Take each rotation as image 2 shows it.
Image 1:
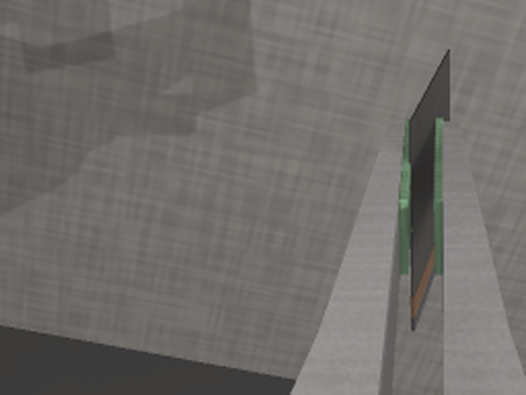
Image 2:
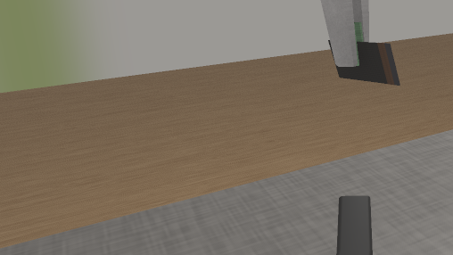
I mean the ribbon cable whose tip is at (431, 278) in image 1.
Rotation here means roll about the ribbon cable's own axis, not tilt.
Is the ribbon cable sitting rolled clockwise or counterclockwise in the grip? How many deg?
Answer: Counterclockwise, 16°
